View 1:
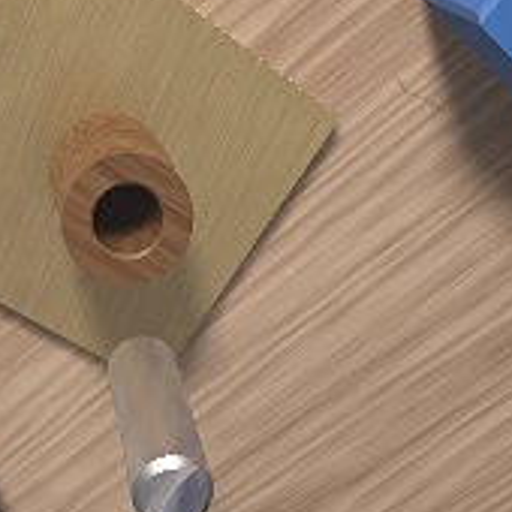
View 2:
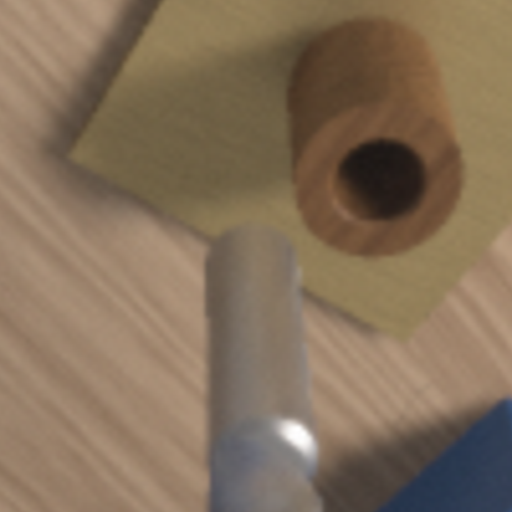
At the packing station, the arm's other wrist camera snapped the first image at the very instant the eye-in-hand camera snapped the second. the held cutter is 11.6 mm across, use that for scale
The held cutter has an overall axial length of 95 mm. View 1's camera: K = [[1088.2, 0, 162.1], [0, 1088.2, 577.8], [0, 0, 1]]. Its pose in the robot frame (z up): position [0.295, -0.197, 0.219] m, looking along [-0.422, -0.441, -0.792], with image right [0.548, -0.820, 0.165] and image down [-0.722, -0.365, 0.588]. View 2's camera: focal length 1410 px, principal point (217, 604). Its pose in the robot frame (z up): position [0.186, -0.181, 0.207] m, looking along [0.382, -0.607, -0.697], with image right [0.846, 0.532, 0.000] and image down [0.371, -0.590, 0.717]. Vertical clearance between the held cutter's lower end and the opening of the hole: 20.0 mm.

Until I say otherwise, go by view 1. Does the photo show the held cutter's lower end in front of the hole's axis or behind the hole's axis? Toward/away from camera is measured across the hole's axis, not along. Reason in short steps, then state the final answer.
View 1: leading end at (141, 365), hole at (128, 221)
View 2: leading end at (251, 260), hole at (378, 183)
Let g be the gap along the axis, d the offset away from view 1's camera, and s the offset to the right in view 1
s ≈ -6.7 mm
In view 1 it looks 22.0 mm out along the axis: 0.34 g + 0.94 d + 0.05 s = 22.0
In view 2 it looks 6.2 mm out along the axis: 0.5 g + 0.12 d + 0.86 s = 6.2
Solving: g = 20.0 mm, d = 16.5 mm
Answer: behind

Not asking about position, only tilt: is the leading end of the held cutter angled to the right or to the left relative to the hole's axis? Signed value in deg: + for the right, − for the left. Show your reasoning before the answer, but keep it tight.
Leading end at (141, 365)
30 mm back along its center line: (162, 451)
If it were straight, that would be at (171, 453)
The difference has a component of 7.8 px to the left
At about 6.78 px/mm, that's 7.8 / 6.78 = 1.2 mm
Its back end leans asin(1.2 / 30) = 2° that way, so its leading end points to the right
Answer: 2

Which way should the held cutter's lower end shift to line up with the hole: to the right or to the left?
right

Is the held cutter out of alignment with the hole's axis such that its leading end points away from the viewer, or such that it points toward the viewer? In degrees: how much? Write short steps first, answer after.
If it were straight, the held cutter would be seen about 27° from end-on
It's seen about 25° from end-on
Its back end leans 27 - 25 = 2° toward the viewer, so its leading end points away from the viewer
Answer: 2° away
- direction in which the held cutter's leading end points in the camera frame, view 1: [-0.12, -0.58, 0.80]
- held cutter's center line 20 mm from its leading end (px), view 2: (256, 347)
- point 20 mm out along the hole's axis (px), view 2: (391, 263)
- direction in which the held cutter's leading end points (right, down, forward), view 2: [-0.01, -0.68, 0.73]
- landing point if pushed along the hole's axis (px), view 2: (248, 180)
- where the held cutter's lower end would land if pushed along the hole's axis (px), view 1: (125, 318)
